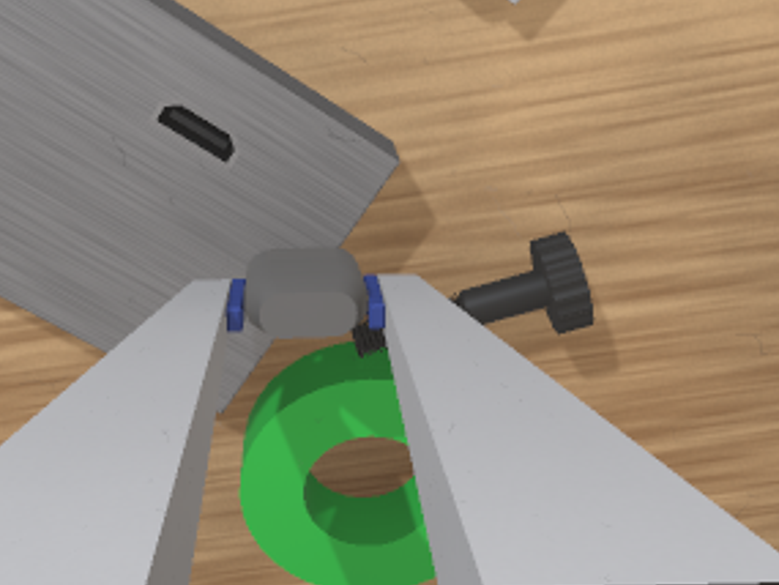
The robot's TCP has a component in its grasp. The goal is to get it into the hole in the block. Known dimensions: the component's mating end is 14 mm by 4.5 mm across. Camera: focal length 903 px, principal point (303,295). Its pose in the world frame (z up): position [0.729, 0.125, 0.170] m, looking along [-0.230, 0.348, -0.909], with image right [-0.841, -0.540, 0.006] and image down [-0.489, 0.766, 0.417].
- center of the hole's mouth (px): (198,131)
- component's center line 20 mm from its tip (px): (305,292)
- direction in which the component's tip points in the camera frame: [-0.04, -0.31, 0.95]
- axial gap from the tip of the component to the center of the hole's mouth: 0.6 mm
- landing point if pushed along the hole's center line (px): (300,258)
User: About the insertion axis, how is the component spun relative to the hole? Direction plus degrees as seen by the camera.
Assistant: CCW 34°
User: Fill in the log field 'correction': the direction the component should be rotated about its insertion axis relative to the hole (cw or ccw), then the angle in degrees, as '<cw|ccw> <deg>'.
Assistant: cw 34
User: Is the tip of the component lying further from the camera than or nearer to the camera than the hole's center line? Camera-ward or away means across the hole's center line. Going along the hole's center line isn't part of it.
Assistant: further
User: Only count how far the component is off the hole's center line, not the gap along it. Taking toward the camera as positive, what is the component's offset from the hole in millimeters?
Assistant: -20.9 mm
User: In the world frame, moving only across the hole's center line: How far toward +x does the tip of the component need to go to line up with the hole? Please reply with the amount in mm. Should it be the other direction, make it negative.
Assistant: 28.0
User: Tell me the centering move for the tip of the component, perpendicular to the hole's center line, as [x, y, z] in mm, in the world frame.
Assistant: [28.0, -10.7, 0.0]
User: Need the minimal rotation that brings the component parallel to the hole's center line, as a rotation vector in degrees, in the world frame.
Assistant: [-7, -2, 0]
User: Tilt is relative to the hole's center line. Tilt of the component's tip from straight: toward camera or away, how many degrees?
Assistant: Away, 7°
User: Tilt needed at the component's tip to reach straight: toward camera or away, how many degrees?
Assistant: Toward, 7°
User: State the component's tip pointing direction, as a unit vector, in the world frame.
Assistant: [-0.03, 0.12, -0.99]
